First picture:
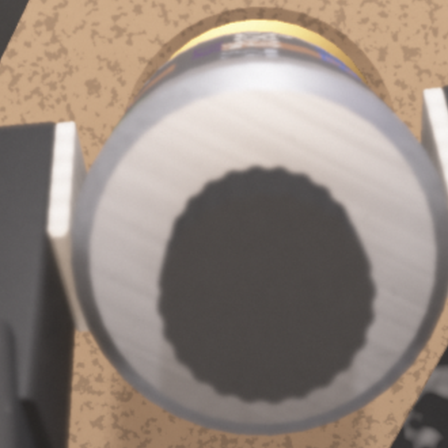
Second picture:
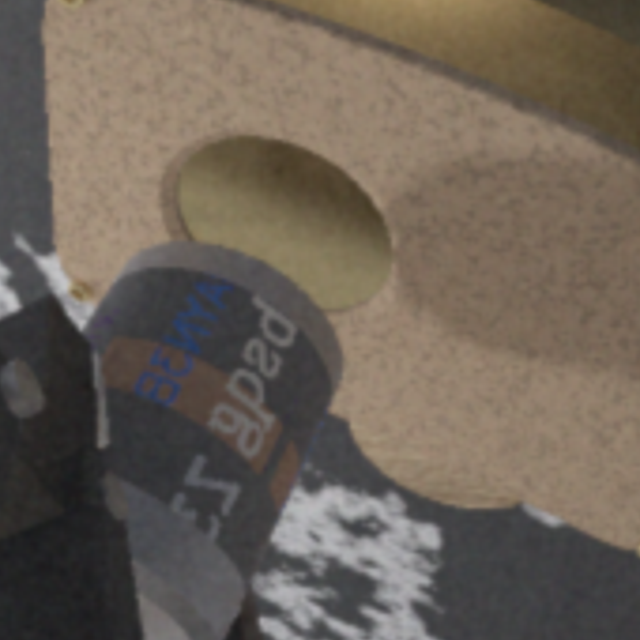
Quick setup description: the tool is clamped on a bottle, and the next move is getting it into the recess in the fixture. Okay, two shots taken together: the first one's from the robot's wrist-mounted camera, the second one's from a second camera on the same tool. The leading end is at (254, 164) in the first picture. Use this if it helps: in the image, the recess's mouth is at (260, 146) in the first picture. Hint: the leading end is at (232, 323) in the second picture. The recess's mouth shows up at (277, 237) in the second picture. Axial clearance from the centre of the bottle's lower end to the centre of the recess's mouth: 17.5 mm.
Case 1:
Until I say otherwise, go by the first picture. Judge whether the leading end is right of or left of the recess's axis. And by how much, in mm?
left, 1 mm

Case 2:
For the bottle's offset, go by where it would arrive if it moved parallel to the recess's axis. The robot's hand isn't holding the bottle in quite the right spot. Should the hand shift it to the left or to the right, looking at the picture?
It should shift it to the right.

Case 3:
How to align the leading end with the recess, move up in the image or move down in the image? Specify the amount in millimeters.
0 mm

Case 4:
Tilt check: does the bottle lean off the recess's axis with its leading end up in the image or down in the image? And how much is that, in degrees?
0°

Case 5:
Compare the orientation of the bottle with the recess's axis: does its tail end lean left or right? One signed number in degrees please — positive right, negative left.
-1

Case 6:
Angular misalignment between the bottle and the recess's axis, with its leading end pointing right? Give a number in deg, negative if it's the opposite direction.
1

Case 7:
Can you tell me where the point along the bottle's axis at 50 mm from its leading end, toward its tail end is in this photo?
(263, 269)

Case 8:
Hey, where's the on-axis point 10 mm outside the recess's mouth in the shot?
(262, 158)

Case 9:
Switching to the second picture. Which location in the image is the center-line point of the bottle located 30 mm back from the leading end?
(141, 490)

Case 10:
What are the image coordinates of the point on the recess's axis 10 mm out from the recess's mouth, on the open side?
(252, 281)

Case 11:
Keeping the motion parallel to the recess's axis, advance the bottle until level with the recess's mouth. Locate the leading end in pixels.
(276, 244)

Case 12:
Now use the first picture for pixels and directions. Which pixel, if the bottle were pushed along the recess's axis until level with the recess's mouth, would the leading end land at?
(250, 143)
